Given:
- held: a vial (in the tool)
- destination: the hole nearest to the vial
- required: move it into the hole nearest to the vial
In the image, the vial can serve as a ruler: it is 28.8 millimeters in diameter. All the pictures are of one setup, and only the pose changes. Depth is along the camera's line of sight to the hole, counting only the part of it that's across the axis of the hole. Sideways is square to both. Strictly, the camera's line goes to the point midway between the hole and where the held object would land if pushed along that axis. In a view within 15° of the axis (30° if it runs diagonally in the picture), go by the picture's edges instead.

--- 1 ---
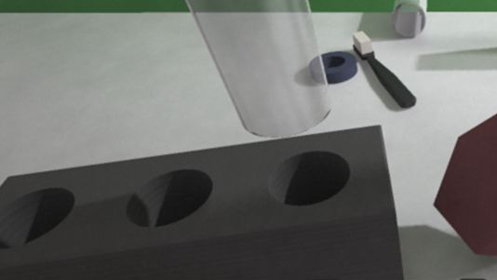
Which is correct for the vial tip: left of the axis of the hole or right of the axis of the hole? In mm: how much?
0.0 mm
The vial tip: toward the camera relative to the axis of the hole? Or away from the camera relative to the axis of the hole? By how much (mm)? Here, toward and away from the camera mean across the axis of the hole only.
0.0 mm
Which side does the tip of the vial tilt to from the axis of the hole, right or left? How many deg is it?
0.0°
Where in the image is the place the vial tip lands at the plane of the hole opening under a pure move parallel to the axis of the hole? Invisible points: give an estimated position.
(309, 176)

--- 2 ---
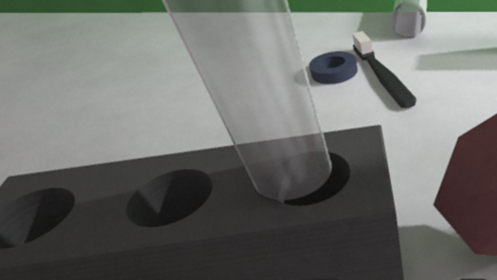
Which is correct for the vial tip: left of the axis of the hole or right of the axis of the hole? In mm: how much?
left, 5.1 mm
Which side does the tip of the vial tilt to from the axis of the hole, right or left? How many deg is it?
0.0°
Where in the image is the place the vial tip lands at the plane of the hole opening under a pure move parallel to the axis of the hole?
(294, 177)

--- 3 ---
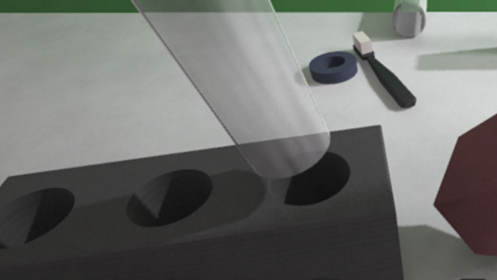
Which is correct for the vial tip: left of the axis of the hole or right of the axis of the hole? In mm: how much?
left, 2.8 mm
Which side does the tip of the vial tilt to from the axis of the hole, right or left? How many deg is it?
right, 8.8°
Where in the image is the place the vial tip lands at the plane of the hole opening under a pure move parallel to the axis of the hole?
(301, 177)

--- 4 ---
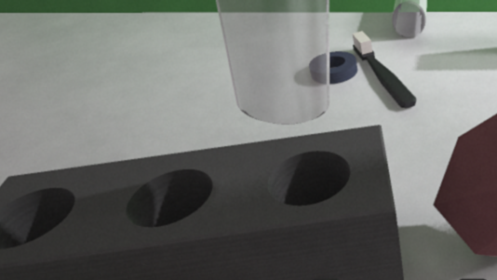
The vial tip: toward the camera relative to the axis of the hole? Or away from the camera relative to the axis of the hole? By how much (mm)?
away, 4.4 mm
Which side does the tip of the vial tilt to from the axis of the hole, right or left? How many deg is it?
left, 12.1°
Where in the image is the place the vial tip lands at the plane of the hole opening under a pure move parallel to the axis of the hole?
(307, 169)

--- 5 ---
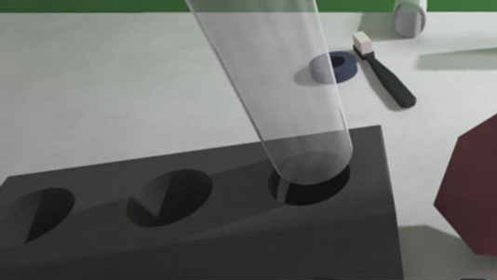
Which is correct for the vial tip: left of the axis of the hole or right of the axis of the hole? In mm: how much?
right, 3.9 mm
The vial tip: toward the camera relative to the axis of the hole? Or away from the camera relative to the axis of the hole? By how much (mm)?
away, 2.1 mm
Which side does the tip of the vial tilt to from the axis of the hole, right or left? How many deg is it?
right, 3.1°
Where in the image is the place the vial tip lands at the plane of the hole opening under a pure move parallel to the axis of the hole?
(318, 170)

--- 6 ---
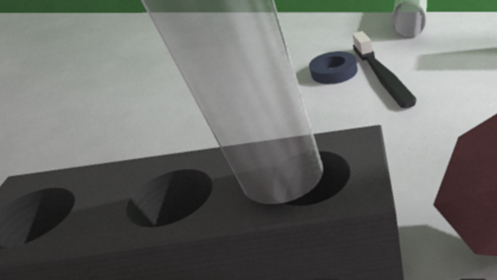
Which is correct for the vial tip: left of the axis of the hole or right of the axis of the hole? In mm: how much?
left, 8.7 mm
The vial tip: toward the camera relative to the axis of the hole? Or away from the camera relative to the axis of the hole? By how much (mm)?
toward, 1.4 mm
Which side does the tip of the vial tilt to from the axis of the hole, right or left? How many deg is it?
right, 0.1°
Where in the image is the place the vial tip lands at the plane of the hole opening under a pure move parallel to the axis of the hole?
(287, 186)

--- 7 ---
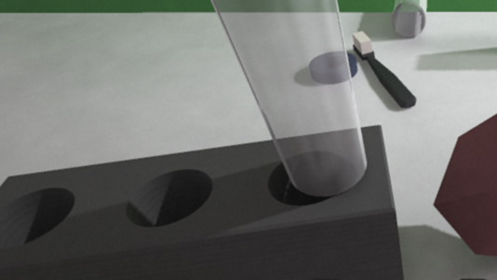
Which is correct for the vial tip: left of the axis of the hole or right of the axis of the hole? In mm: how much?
right, 7.6 mm
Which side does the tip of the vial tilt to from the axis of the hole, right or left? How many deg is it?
right, 1.3°
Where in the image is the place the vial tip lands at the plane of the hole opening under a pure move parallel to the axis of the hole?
(329, 171)

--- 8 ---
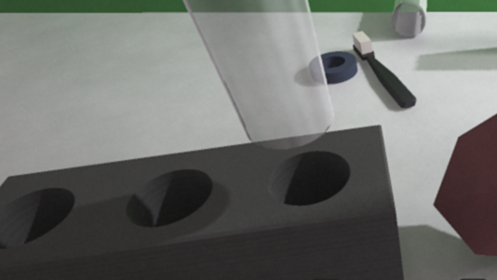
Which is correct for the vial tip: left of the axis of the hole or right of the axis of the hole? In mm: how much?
left, 0.1 mm
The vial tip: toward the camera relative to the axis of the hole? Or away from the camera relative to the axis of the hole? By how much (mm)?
away, 0.3 mm
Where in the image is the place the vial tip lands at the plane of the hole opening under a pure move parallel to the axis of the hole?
(308, 176)
